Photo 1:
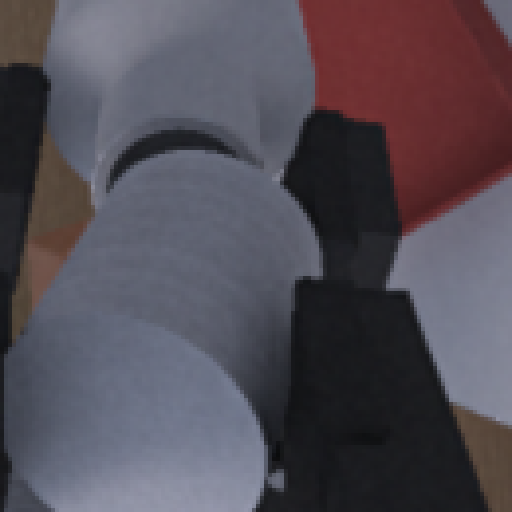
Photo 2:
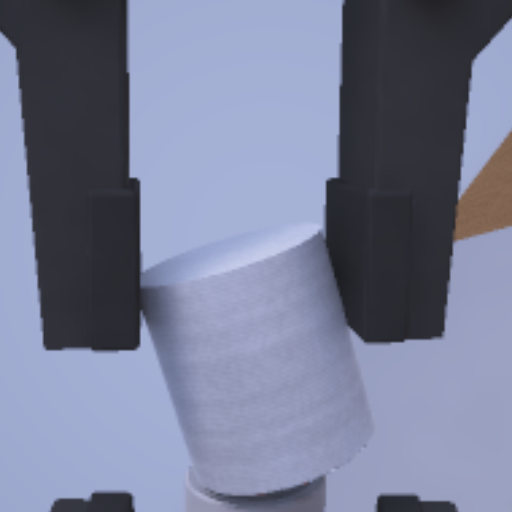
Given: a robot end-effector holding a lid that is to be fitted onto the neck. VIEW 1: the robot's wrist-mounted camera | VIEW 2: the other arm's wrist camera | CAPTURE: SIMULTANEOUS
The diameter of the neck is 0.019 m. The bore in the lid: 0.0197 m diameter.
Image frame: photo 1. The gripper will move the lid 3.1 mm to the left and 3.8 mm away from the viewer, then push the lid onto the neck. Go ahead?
No. That move goes the wrong way. Swing the lid's tail end 17° to the right and 2° away from the viewer, pivoting on its leading end. Move the lid 3.1 mm to the left and 3.8 mm toward the viewer. Then guide it straight on.
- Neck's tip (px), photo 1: (178,191)
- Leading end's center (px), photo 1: (208,250)
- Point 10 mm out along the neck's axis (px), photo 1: (178,249)
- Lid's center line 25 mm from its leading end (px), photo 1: (131,422)
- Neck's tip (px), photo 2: (255,473)
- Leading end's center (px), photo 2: (285,445)
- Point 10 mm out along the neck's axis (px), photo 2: (256,402)
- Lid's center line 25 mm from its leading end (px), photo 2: (230,264)
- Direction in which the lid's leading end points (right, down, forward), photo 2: [0.28, 0.95, 0.16]
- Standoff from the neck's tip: 5.3 mm
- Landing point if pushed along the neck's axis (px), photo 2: (284,484)
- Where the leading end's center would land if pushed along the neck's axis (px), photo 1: (207,220)
